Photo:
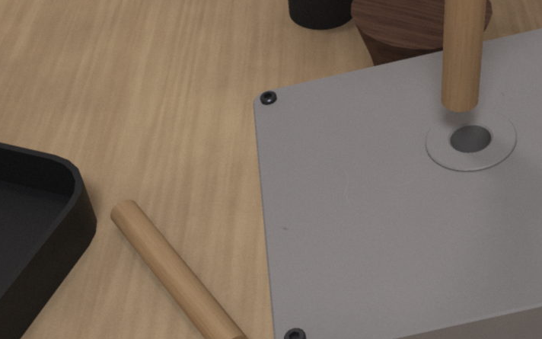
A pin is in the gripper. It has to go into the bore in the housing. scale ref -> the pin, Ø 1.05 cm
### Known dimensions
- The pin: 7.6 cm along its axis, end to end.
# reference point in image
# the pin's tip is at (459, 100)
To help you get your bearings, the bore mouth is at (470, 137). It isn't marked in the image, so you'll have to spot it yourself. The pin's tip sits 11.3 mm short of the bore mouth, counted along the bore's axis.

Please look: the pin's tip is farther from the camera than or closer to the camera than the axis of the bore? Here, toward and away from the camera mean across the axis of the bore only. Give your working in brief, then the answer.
Tip at (459, 100), bore at (470, 137)
Gap along the axis ≈ 11.3 mm
Pushed straight in, it lands at (462, 130)
Its miss has a component of 8.0 px farther from the camera
Scale that way ≈ 2.32 px/mm
Offset = 8.0 / 2.32 = 3.4 mm
Final answer: Farther
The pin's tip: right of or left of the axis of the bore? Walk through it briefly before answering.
Tip at (459, 100), bore at (470, 137)
Gap along the axis ≈ 11.3 mm
Pushed straight in, it lands at (462, 130)
Its miss has a component of 6.9 px left
Scale that way ≈ 3.49 px/mm
Offset = 6.9 / 3.49 = 2.0 mm
Final answer: Left
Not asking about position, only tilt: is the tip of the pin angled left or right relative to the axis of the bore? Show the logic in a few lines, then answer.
Tip at (459, 100)
30 mm back along its center line: (465, 7)
If it were straight, that would be at (449, 9)
The difference has a component of 15.4 px right
At about 3.95 px/mm, that's 15.4 / 3.95 = 3.9 mm
Its rear end leans asin(3.9 / 30) = 7° that way, so its tip points left
Final answer: Left
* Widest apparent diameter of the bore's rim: 41 px
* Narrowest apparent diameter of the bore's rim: 27 px
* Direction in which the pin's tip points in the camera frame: [0.04, 0.69, 0.72]
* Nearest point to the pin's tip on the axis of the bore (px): (467, 107)
